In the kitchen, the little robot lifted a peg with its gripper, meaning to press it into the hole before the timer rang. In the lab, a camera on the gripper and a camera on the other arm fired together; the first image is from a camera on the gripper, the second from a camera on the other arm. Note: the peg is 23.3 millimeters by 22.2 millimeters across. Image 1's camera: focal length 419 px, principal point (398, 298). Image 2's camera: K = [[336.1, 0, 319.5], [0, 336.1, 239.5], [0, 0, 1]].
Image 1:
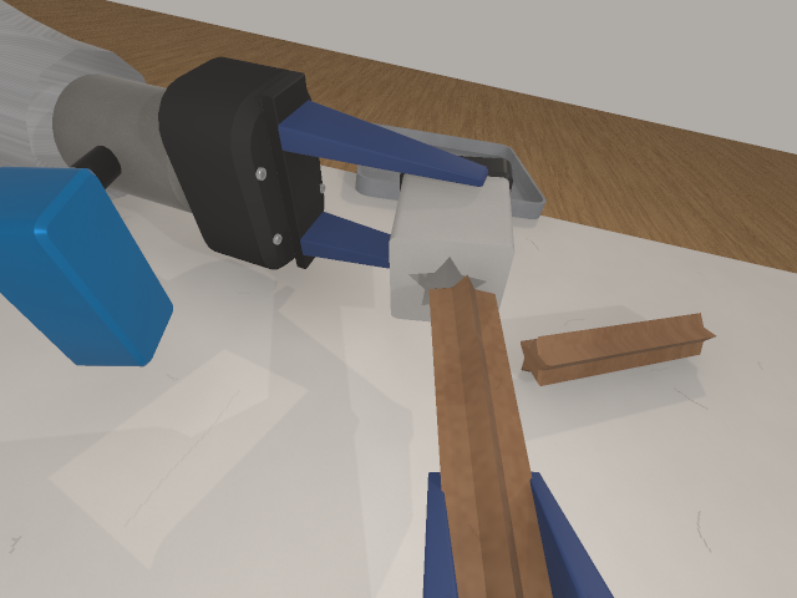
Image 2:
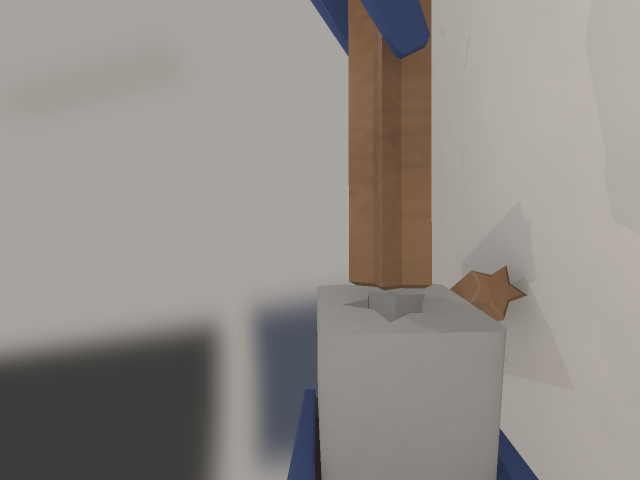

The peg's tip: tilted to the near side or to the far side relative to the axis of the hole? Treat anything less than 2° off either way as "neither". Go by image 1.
neither
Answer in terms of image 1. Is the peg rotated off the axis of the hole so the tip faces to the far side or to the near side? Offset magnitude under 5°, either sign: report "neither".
neither
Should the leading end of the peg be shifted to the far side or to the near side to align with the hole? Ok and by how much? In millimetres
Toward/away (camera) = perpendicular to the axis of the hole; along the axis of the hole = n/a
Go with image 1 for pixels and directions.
near side, 1 mm
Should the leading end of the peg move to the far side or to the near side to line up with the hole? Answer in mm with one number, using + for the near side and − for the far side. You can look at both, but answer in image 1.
1
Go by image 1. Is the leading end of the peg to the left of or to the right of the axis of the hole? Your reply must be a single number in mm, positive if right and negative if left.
5
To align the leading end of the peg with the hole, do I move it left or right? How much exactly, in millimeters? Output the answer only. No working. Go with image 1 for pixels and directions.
left, 5 mm
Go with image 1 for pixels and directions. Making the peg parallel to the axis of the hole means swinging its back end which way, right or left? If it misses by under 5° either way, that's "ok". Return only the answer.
left
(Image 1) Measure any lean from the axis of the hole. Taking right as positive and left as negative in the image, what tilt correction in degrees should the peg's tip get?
7°
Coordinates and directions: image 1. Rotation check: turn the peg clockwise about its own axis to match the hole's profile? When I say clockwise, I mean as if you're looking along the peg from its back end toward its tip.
no
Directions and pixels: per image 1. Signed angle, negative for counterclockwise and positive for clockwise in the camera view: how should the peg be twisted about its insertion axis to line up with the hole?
-6°
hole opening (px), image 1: (446, 286)
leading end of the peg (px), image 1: (459, 296)
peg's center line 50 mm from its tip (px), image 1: (476, 432)
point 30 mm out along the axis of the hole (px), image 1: (441, 356)
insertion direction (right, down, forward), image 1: [0.13, -0.74, 0.66]
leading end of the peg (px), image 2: (390, 285)
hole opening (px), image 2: (394, 303)
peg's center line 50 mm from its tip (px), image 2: (390, 114)
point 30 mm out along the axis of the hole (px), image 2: (396, 195)
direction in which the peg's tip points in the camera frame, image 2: [0.00, 1.00, 0.01]
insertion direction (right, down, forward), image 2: [0.01, 0.99, 0.13]
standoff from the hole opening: 4 mm
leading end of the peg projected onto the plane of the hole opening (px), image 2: (390, 298)
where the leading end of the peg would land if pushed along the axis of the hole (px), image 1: (459, 288)
